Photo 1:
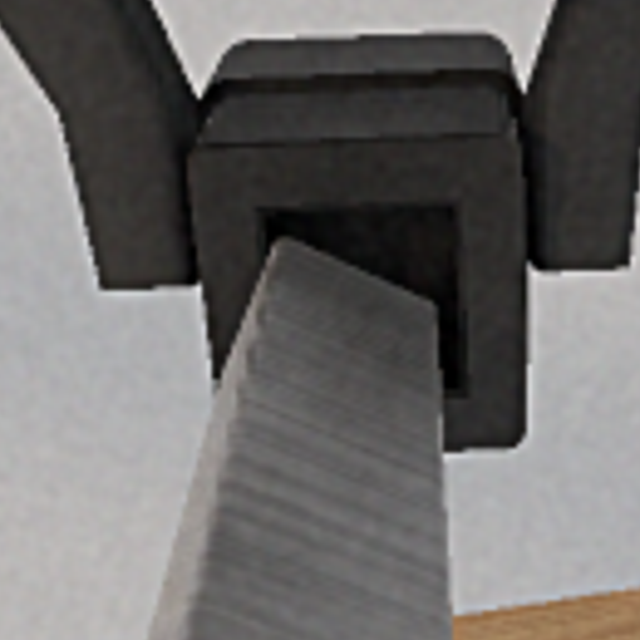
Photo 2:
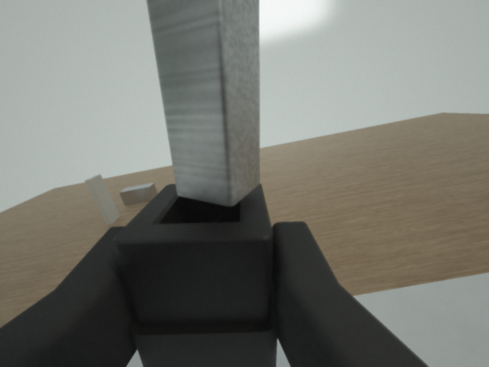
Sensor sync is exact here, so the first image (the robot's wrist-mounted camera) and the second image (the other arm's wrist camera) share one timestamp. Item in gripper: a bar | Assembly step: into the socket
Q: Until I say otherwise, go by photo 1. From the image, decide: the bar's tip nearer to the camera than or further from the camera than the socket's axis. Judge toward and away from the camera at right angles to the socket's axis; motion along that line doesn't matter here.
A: Further
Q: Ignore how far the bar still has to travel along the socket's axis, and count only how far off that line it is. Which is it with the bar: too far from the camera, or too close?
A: Too far from the camera, 3.4 mm.
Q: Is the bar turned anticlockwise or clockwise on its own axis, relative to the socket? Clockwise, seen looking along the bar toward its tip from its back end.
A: Clockwise
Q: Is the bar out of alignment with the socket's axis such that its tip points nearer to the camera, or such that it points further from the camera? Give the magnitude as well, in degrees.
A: 0°
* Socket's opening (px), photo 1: (365, 306)
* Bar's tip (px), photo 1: (327, 348)
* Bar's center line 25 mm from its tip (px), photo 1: (313, 458)
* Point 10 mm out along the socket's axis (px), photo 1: (362, 343)
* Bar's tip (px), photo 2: (220, 188)
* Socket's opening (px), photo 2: (205, 202)
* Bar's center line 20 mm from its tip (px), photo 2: (214, 99)
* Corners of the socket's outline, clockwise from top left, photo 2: (180, 190), (240, 188), (239, 220), (156, 222)
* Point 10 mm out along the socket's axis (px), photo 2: (201, 161)
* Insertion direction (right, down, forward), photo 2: [0.03, 0.94, 0.35]
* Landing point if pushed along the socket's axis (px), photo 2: (221, 197)
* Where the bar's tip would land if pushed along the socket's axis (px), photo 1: (328, 339)
